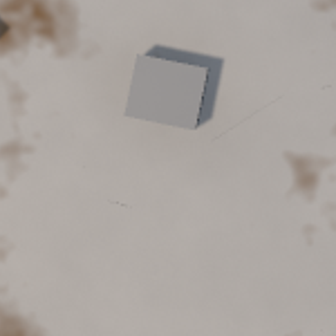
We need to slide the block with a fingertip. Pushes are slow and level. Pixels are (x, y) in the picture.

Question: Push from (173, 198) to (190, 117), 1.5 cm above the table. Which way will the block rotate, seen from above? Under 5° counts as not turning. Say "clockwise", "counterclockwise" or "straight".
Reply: counterclockwise
